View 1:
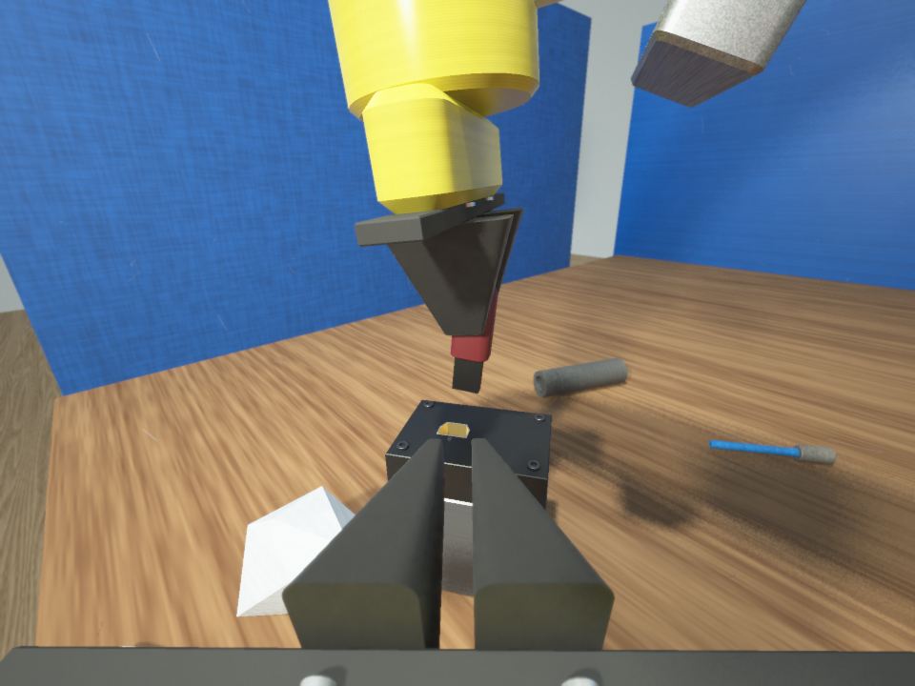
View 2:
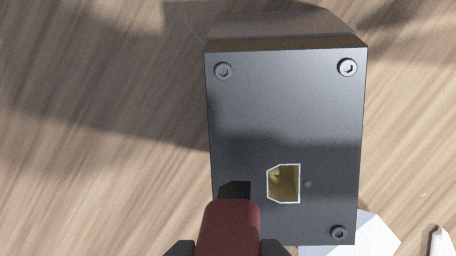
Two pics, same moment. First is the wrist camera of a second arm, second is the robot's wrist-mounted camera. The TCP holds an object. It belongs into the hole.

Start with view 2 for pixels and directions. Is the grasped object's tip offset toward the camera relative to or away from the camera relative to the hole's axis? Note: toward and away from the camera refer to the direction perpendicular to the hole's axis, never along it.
toward
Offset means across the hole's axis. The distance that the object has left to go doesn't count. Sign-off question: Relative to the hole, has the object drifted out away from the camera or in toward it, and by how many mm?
In toward the camera, 3 mm
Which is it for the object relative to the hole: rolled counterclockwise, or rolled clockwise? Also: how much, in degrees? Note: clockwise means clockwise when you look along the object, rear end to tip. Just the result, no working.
1 degree clockwise
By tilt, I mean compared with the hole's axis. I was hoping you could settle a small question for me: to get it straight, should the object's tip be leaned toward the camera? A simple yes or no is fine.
Yes
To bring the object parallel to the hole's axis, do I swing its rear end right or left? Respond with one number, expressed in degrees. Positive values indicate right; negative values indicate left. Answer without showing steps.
1
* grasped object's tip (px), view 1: (467, 387)
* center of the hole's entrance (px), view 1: (454, 429)
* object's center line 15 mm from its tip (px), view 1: (470, 357)
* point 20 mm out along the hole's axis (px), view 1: (453, 389)
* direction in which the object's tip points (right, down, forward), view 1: [-0.08, 0.92, 0.38]
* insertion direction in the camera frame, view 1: [0.02, 0.93, 0.37]
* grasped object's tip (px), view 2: (235, 200)
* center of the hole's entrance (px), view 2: (283, 183)
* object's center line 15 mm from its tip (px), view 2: (232, 226)
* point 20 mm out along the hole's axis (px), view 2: (288, 220)
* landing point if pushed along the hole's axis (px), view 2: (236, 177)
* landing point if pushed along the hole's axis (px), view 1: (467, 413)
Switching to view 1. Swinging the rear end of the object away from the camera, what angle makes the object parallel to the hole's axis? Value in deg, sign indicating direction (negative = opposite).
1
